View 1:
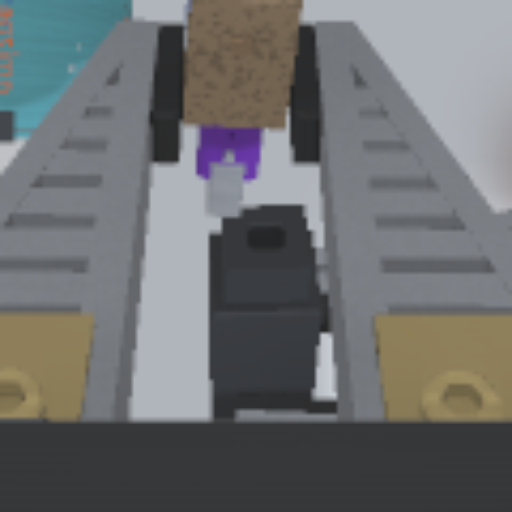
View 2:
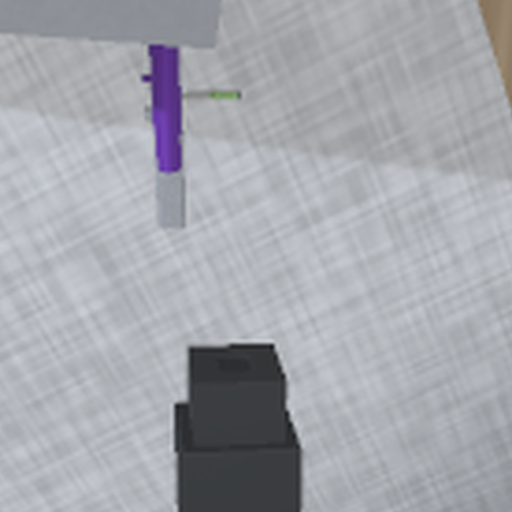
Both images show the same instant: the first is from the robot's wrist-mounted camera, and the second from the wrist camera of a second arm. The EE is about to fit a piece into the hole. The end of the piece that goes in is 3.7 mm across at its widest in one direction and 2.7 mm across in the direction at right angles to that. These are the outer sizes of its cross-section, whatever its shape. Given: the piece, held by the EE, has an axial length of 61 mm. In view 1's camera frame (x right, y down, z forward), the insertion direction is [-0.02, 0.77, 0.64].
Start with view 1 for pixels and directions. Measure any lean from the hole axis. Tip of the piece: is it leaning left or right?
Left.
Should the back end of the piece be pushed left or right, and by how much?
Left, 3°
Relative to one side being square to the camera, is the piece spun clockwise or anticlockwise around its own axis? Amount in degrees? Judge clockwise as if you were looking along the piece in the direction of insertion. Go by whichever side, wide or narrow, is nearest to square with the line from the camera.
Hard to tell from this view: probably between 21 degrees clockwise and 18 degrees anticlockwise. I'd look again from closer, or from another side.
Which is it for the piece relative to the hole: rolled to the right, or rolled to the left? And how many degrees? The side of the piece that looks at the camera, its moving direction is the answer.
Unclear from this view: probably between 28 degrees left and 4 degrees right. A closer look or another angle would help.
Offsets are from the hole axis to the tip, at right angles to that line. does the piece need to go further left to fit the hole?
no
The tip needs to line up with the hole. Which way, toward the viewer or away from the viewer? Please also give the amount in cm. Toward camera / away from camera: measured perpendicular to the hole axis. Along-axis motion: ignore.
away, 0.59 cm
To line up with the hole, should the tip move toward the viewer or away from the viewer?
away
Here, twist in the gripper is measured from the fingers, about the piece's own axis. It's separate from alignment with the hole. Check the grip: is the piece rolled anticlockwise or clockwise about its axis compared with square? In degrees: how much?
Hard to tell from this view: somewhere between 5 degrees clockwise and 28 degrees anticlockwise. A closer look or another angle would help.
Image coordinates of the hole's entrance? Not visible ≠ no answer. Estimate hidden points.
[265, 236]
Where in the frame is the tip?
[223, 207]
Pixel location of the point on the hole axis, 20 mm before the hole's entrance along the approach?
[271, 119]
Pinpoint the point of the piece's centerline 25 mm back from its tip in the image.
[239, 38]
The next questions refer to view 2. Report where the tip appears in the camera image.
[172, 223]
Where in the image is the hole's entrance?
[234, 362]
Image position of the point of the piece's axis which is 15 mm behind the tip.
[164, 57]
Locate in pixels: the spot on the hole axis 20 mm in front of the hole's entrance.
[233, 152]
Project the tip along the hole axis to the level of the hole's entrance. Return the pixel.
[176, 346]
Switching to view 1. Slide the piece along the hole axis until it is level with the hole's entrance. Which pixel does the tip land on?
[222, 277]
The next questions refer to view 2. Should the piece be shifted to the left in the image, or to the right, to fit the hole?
It should be shifted to the right.
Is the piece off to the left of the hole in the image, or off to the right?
It's off to the left.
